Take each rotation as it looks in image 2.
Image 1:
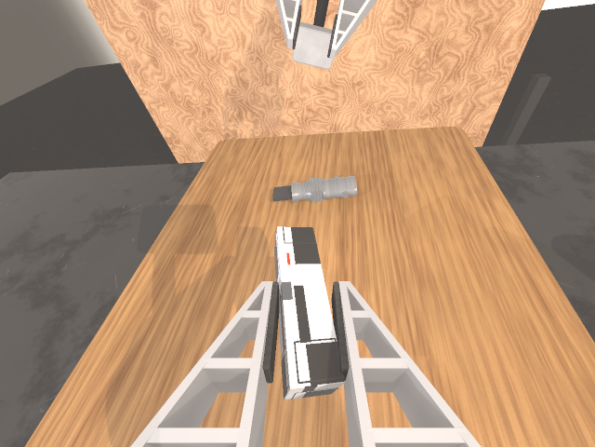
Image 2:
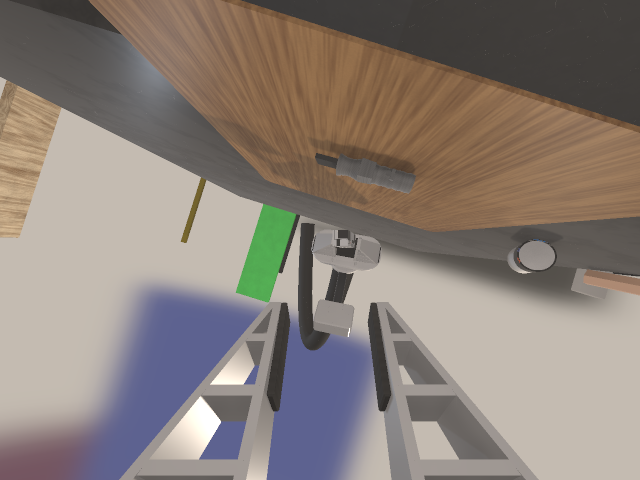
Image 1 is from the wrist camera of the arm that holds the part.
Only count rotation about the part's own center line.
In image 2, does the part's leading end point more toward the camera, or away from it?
toward
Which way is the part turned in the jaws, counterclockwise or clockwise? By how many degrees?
counterclockwise, 10°
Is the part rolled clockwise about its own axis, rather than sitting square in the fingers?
no
